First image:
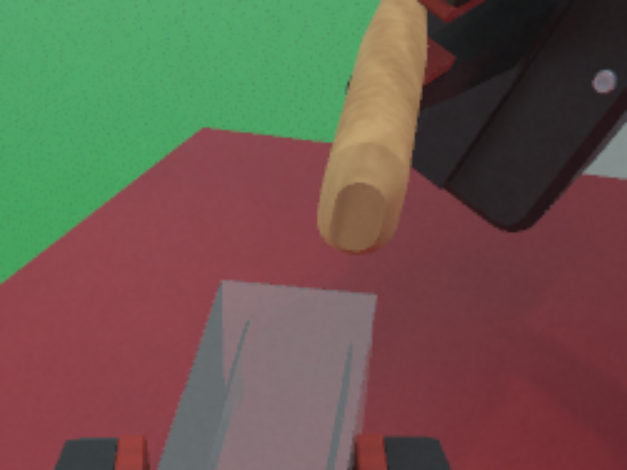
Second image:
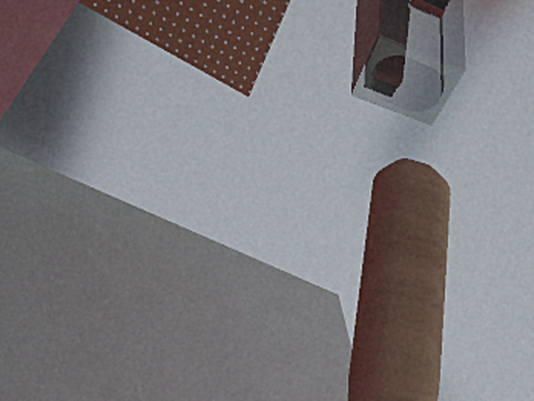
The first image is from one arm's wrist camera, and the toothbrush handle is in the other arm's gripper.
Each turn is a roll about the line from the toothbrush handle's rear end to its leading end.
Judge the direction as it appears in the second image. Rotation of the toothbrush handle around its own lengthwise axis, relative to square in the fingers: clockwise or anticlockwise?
clockwise
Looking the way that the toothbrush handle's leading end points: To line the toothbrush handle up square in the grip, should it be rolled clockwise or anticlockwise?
anticlockwise
